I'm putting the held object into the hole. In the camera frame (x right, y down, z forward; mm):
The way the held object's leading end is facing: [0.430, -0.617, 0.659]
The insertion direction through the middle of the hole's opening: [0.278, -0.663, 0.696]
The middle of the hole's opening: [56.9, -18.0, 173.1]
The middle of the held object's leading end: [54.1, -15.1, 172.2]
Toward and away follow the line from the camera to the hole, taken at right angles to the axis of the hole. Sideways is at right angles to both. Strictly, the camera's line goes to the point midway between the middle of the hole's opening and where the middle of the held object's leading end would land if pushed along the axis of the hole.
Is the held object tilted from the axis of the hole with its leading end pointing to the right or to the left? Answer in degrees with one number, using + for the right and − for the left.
9
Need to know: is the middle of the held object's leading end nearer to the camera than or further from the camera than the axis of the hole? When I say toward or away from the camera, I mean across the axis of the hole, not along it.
further
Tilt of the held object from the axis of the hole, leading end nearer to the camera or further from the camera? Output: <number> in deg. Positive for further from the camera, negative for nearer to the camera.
2
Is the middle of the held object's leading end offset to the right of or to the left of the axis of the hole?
left
